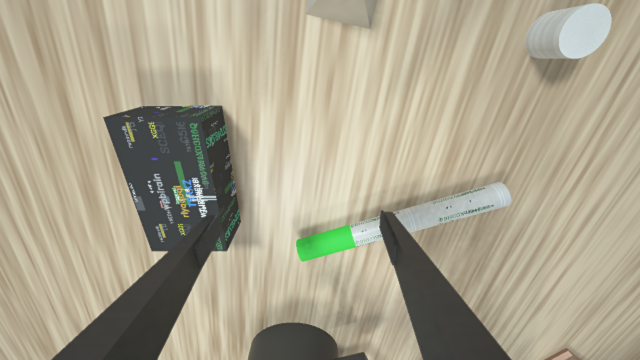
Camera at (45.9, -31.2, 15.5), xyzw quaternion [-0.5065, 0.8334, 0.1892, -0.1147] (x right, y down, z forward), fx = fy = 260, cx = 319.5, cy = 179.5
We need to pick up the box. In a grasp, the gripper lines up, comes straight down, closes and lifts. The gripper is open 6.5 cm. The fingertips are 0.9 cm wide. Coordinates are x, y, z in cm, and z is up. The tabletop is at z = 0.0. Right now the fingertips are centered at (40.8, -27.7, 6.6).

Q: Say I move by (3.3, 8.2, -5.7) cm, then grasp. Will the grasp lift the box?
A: No.

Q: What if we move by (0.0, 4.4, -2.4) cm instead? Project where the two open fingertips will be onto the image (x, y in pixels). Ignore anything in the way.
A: (168, 228) and (291, 226)

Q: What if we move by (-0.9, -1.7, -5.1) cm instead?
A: (283, 171) and (394, 169)

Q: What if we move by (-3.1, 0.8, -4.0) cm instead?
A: (264, 226) and (372, 224)

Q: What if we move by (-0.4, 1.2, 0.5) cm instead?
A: (199, 247) and (358, 244)

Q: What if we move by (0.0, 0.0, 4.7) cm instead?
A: (155, 332) and (419, 328)

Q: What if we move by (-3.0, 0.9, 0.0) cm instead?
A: (244, 276) and (385, 274)
